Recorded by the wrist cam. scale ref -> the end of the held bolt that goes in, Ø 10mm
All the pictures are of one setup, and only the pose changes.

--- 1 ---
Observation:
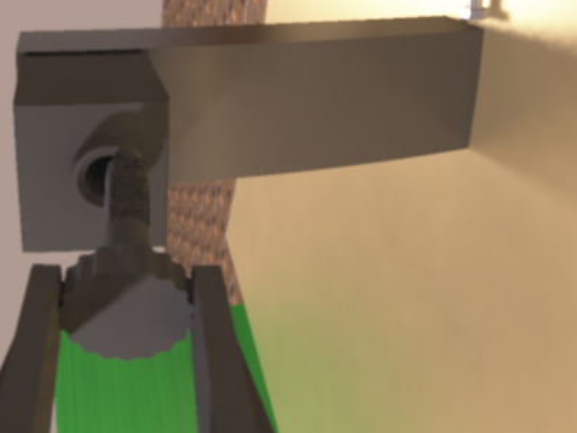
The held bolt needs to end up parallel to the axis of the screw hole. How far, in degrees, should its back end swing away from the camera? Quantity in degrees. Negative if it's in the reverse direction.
-6.6

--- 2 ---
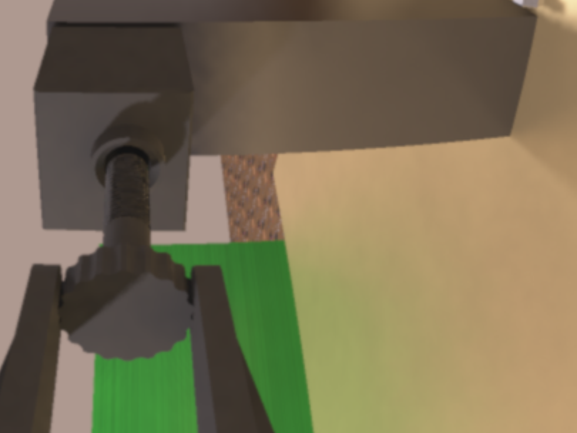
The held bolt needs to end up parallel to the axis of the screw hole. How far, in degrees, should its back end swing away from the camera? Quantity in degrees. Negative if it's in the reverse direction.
0.0

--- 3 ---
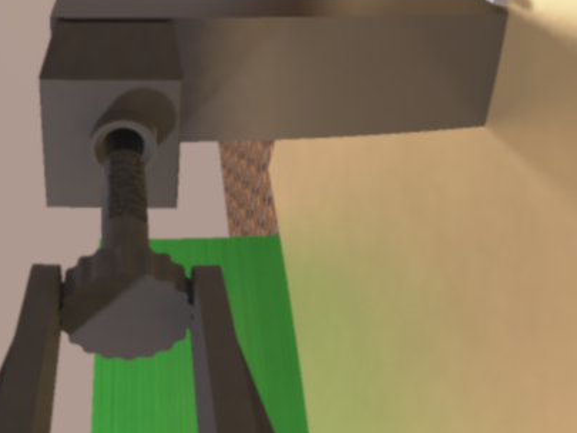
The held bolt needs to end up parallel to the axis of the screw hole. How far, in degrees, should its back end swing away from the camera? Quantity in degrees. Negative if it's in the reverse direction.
-1.8

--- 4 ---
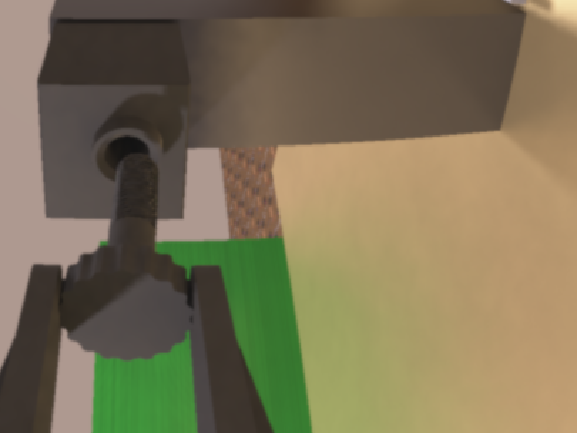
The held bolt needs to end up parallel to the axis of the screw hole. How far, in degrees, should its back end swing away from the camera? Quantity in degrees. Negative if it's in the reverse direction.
0.0

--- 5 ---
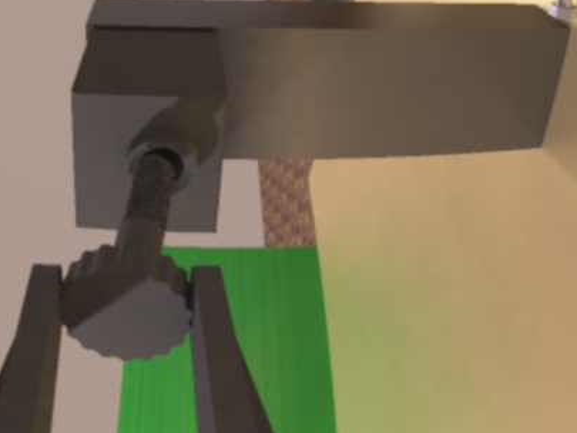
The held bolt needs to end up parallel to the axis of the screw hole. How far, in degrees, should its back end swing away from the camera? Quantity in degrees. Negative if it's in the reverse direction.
0.1

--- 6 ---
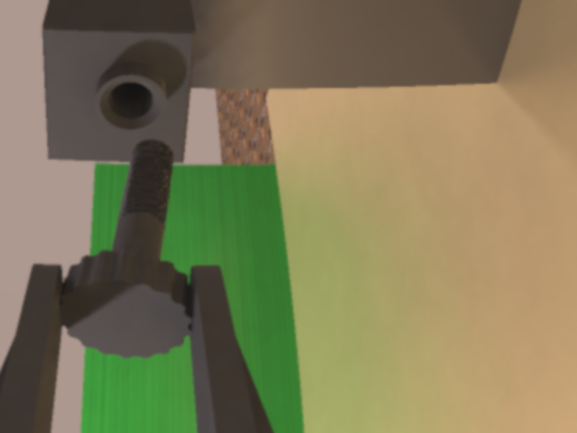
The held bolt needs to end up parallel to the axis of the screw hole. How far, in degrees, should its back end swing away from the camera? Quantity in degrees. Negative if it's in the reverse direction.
0.6

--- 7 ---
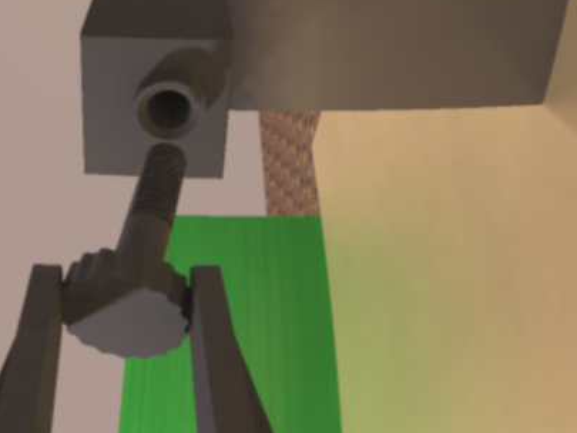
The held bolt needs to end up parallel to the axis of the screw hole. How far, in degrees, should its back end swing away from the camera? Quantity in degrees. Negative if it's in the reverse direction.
-3.8
